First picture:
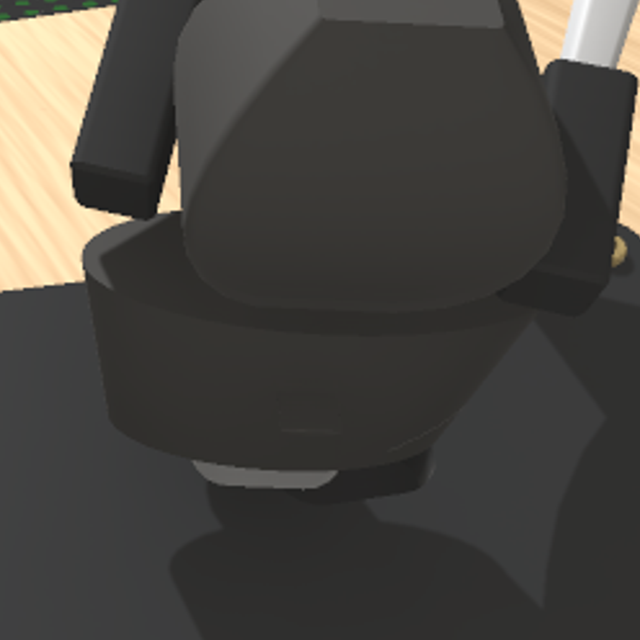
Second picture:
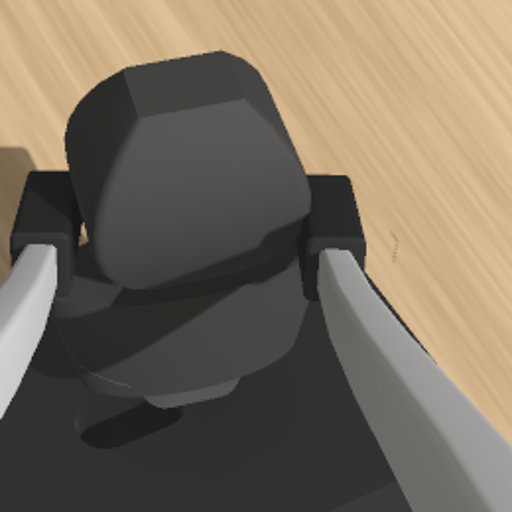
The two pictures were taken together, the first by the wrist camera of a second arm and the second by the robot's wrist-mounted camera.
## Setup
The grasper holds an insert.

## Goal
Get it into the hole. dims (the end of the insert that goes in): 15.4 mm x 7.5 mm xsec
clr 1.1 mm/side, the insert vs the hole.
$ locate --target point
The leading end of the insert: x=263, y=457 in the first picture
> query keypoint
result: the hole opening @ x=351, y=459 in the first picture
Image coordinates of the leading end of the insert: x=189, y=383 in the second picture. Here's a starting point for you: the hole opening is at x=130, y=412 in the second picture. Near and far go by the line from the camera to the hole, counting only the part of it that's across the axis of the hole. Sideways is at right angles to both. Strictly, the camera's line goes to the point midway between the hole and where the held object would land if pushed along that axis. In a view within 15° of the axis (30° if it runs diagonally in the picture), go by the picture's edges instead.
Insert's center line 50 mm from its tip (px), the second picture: x=184, y=150

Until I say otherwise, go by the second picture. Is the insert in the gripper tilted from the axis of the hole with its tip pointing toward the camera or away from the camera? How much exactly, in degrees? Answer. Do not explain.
Away, 1°

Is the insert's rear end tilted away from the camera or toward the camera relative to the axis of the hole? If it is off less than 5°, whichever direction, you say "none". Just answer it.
none

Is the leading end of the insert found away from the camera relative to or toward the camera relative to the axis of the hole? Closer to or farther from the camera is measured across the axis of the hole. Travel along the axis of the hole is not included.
Away

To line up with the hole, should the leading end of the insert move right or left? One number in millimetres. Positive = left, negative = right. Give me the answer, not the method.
9

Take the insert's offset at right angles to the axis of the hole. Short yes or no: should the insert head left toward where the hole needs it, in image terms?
Yes
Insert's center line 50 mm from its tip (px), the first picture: x=368, y=98
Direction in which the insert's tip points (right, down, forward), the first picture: [-0.05, 0.67, 0.74]
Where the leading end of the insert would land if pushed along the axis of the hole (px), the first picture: x=260, y=468
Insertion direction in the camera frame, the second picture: [0.01, 0.72, 0.70]
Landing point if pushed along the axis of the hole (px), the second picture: x=189, y=391
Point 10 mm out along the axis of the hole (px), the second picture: x=128, y=372

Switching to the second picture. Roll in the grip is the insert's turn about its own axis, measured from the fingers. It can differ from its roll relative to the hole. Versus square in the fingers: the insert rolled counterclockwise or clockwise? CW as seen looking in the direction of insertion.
Counterclockwise
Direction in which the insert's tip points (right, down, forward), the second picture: [0.02, 0.71, 0.71]
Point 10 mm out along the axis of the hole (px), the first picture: x=371, y=403

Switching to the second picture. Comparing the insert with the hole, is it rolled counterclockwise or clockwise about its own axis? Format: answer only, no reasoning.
Clockwise

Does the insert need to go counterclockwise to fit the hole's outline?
Yes

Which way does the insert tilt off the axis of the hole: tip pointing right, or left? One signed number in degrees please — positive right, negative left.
1
